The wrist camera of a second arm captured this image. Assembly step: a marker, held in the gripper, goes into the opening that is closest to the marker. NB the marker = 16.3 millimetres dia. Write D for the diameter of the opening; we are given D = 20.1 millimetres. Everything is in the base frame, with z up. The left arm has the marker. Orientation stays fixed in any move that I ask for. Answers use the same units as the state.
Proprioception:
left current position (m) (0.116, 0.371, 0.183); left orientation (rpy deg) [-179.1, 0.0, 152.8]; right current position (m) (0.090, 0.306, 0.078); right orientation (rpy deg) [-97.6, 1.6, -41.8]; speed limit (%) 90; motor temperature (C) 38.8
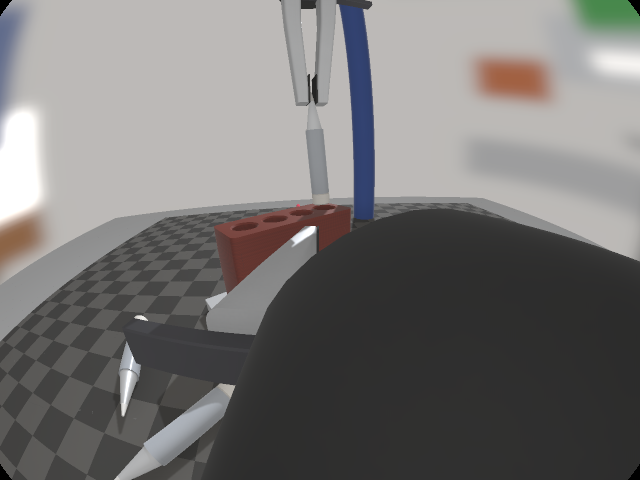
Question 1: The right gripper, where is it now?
(0.090, 0.306, 0.078)
